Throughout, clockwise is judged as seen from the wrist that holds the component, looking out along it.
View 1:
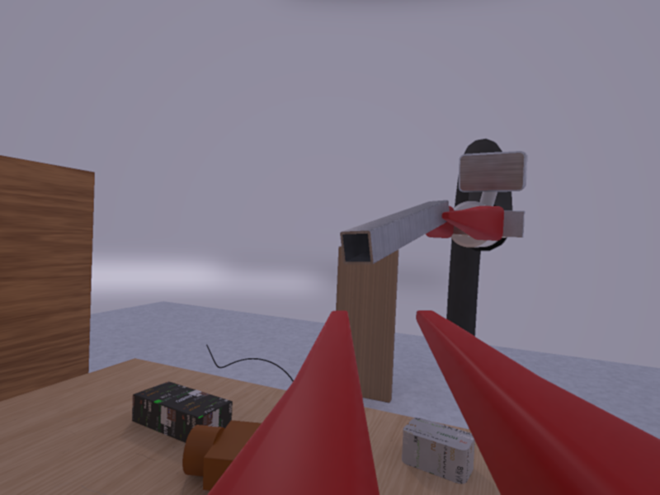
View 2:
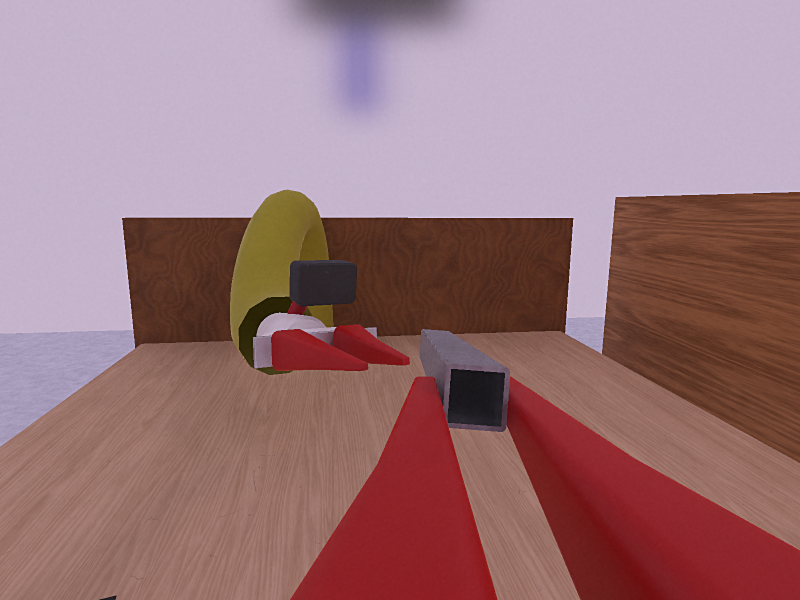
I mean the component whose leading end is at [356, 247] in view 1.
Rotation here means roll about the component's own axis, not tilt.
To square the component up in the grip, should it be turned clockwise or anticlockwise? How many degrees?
4° anticlockwise

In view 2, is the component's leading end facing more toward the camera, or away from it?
away
